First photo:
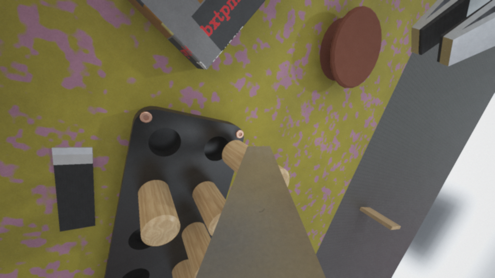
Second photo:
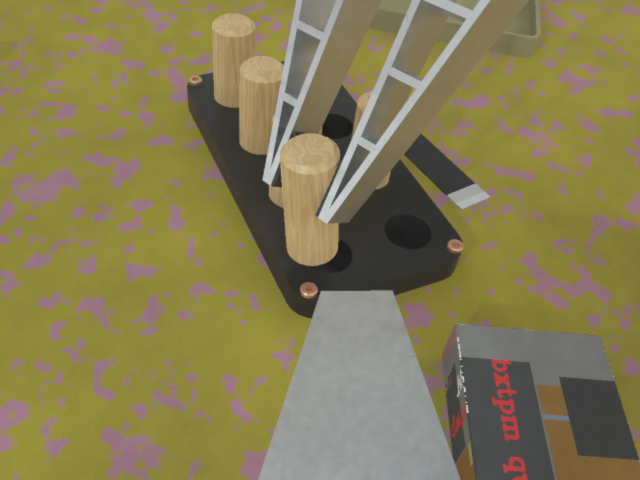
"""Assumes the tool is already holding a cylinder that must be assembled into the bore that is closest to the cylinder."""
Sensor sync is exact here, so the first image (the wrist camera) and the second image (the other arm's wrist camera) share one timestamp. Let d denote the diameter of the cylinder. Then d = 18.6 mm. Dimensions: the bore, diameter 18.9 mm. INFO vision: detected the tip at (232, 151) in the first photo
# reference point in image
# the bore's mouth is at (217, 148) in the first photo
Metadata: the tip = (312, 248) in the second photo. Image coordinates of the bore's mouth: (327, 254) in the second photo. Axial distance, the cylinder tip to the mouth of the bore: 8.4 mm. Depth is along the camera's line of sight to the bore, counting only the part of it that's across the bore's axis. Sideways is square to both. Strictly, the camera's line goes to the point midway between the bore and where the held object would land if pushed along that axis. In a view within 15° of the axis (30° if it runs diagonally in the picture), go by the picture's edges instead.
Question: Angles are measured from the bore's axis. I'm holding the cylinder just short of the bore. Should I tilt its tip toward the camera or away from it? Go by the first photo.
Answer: Away from the camera.
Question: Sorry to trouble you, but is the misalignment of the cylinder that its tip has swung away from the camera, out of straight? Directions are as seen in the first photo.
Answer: No
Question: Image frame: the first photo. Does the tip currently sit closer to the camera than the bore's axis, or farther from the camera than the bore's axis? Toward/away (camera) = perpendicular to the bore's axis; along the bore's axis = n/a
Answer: Farther
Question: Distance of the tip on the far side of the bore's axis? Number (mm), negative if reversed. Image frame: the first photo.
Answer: 5.7
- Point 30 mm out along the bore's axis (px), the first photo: (235, 166)
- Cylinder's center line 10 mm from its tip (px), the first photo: (240, 157)
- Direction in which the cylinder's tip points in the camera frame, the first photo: [-0.57, -0.34, 0.75]
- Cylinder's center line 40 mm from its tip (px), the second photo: (310, 167)
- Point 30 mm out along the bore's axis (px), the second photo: (336, 196)
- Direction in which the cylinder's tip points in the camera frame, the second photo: [0.01, 0.65, 0.76]
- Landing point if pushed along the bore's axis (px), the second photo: (310, 263)
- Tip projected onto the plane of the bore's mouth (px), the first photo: (227, 147)
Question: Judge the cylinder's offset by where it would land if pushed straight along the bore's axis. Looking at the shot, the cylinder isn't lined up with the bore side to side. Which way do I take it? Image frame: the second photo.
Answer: Right
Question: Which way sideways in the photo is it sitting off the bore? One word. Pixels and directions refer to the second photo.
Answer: left
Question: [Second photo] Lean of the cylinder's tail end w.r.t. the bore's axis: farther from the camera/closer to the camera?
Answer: Closer
